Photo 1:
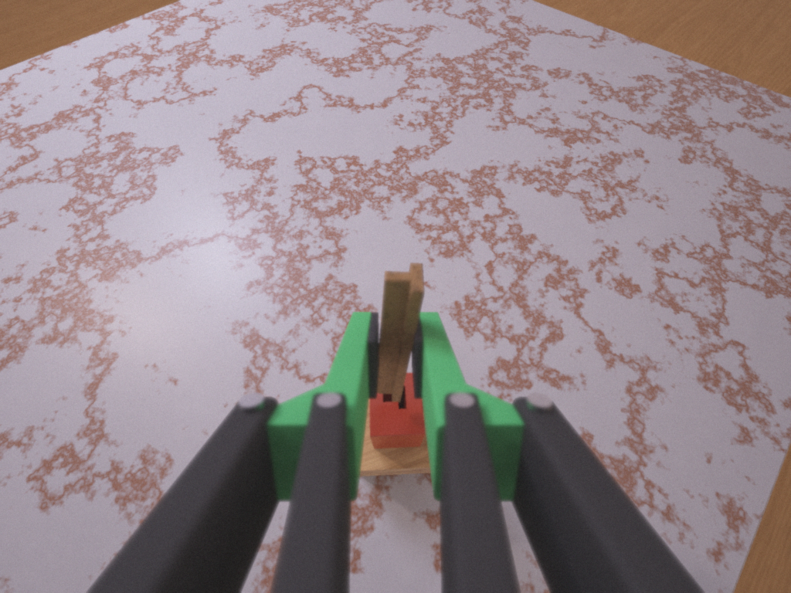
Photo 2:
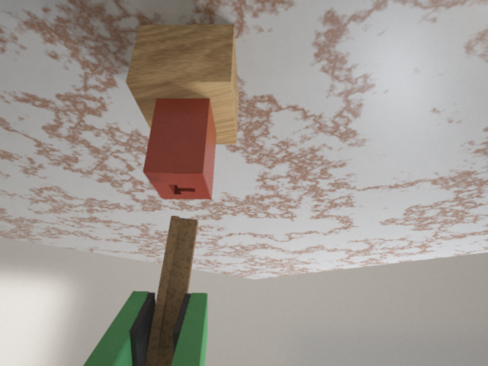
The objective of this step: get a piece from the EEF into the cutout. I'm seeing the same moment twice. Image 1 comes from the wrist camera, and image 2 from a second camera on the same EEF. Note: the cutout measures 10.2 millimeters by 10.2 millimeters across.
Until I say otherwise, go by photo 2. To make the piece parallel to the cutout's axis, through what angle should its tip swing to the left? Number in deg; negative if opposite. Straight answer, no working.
+3
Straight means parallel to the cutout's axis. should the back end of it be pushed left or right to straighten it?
right
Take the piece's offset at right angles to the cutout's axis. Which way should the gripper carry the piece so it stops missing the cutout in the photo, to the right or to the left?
It should carry it to the left.
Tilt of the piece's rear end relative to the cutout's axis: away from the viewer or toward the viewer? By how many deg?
away, 8°
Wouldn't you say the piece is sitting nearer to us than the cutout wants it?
Yes
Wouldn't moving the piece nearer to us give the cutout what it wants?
No
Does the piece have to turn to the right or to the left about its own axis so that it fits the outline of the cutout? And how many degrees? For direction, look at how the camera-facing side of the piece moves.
left, 3°
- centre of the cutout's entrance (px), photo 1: (394, 397)
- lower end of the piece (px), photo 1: (387, 390)
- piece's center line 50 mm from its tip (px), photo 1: (397, 323)
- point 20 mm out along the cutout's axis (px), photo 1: (394, 384)
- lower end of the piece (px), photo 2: (185, 218)
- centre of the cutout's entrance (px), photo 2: (183, 189)
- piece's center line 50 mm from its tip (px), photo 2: (164, 355)
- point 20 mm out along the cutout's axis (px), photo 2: (177, 235)
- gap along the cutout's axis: 13.1 mm
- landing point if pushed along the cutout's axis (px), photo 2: (189, 189)
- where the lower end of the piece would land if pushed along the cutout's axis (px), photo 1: (388, 398)
